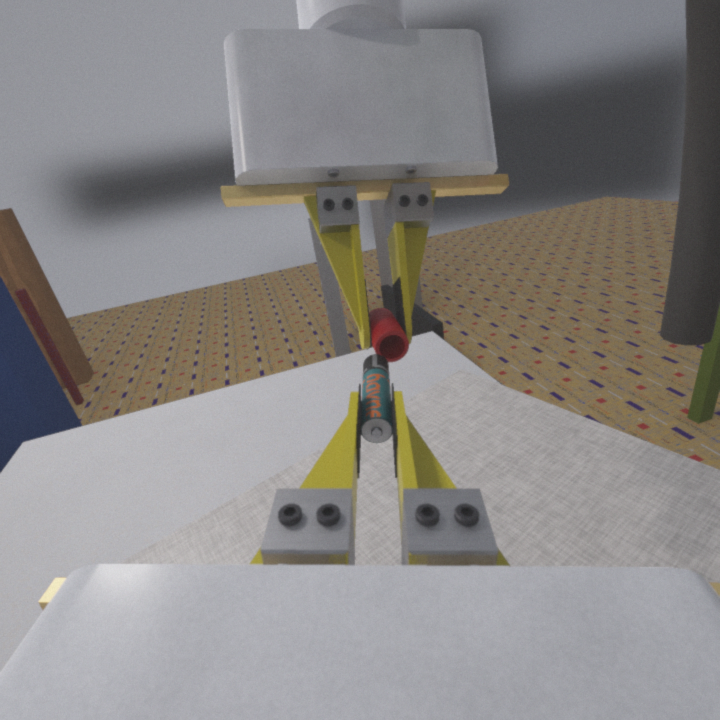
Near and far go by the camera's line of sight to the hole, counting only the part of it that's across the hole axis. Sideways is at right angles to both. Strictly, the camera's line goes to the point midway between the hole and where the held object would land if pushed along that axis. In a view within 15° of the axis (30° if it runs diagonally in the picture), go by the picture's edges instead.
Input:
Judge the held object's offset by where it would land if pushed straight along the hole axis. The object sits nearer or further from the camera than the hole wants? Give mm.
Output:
Further, 1.4 mm.
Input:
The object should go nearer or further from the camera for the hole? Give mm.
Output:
Nearer, 1.4 mm.
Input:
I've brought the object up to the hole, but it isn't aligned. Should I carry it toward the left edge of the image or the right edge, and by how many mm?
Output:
The right edge, 9.2 mm
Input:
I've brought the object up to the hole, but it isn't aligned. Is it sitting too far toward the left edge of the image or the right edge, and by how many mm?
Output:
The left edge, 9.2 mm
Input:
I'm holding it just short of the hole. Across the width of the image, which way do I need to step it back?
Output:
To the right.
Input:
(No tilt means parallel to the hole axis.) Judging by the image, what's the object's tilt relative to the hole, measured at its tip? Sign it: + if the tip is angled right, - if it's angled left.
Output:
10°
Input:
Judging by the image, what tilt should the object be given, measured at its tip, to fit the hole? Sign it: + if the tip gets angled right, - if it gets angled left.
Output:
-10°
